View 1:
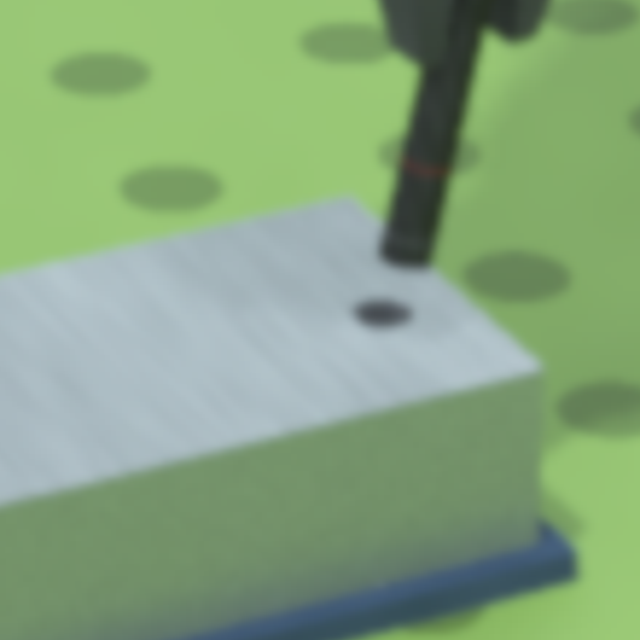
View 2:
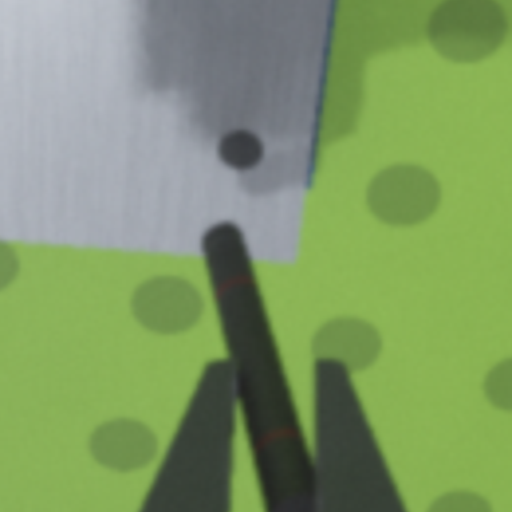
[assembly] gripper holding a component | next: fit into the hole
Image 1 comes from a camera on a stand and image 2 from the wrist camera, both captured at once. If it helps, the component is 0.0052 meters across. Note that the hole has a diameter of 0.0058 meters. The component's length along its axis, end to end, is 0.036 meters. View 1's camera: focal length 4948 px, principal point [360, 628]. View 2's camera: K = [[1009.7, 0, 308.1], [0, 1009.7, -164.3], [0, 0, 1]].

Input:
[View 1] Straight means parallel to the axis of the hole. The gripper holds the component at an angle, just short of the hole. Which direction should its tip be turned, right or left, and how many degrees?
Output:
Right, 11 degrees
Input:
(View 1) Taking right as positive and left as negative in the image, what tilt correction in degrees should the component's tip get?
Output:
11°
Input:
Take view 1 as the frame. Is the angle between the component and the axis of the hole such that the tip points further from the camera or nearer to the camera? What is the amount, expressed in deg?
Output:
nearer, 8°
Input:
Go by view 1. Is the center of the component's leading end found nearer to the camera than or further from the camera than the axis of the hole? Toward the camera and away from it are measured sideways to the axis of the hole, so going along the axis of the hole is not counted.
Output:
nearer
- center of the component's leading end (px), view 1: [404, 260]
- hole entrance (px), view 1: [382, 313]
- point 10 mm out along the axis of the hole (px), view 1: [384, 219]
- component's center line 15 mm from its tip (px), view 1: [439, 109]
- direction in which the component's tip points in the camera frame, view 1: [-0.21, 0.89, 0.40]
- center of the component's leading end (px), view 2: [222, 240]
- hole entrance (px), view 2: [240, 150]
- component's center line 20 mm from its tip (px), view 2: [258, 373]
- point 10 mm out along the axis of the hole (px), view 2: [236, 202]
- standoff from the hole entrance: 9 mm
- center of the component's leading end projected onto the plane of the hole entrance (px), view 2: [226, 192]
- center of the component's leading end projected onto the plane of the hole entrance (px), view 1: [402, 345]
